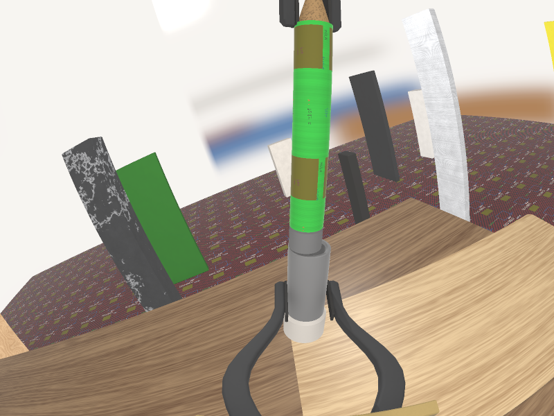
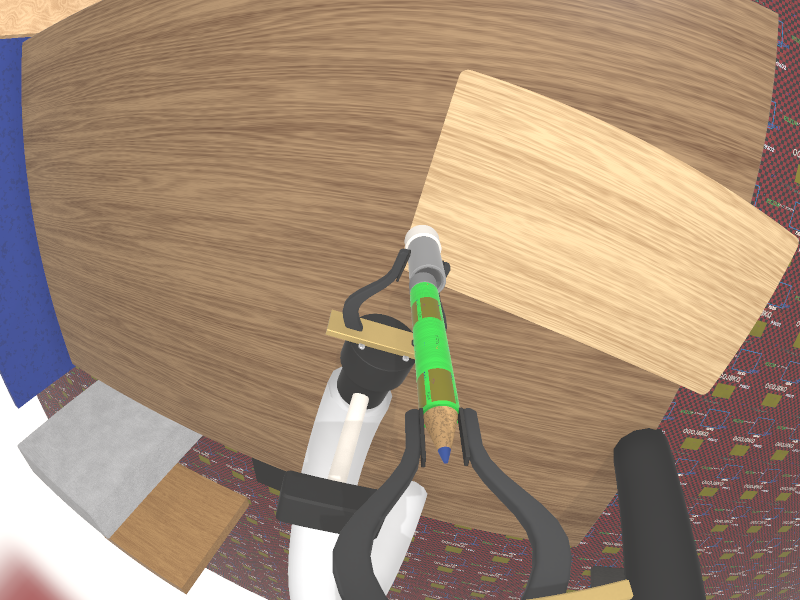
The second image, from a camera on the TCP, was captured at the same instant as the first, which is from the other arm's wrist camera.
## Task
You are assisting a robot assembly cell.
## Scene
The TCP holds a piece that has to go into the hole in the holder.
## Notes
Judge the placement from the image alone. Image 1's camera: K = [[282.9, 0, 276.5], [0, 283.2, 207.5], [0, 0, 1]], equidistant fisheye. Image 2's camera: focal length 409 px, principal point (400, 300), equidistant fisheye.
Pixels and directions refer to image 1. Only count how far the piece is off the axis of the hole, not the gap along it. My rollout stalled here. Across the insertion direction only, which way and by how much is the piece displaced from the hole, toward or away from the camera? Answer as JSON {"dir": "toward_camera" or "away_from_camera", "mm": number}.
{"dir": "toward_camera", "mm": 2.4}
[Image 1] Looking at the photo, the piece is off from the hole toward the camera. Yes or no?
Yes
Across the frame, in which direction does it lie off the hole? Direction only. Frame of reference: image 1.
left
